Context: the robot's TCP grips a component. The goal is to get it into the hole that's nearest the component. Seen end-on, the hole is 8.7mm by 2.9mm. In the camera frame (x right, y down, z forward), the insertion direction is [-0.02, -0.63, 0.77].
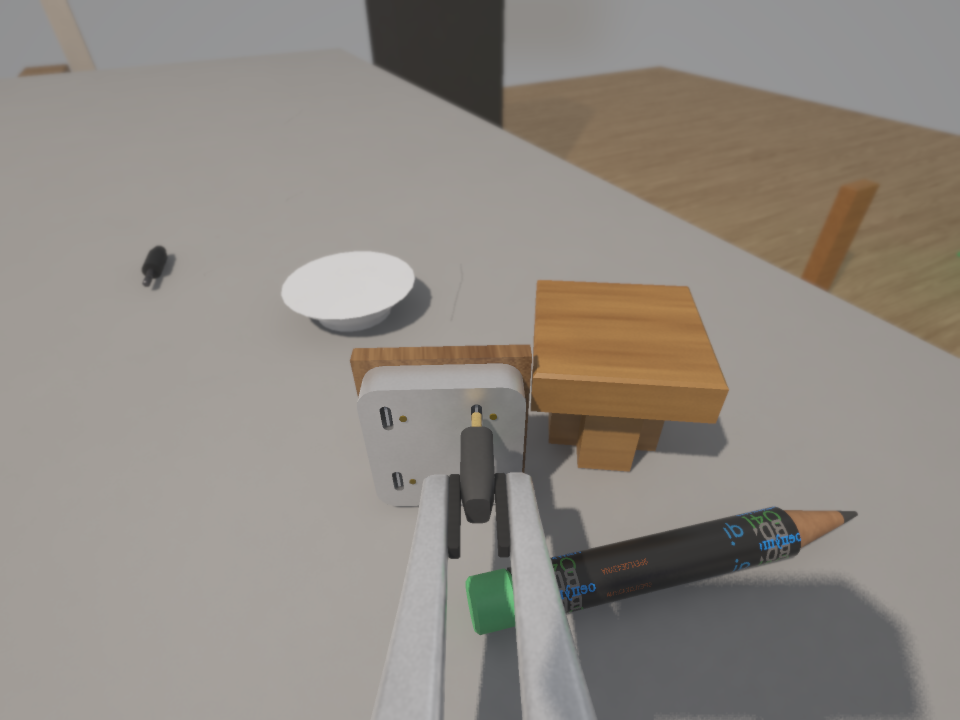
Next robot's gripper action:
It's lined up and straight, so push it straight in.
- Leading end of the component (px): [476, 423]
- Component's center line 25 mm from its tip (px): [477, 507]
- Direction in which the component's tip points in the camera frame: [-0.02, -0.64, 0.77]
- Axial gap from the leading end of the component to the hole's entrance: 2.3 mm
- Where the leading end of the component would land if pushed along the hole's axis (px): [476, 416]
